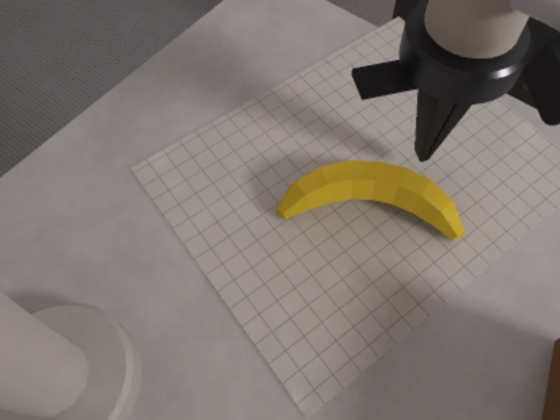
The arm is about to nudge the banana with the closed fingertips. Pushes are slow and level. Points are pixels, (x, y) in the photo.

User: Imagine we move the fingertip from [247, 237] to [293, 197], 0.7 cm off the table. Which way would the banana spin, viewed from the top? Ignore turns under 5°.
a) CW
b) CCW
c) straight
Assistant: a
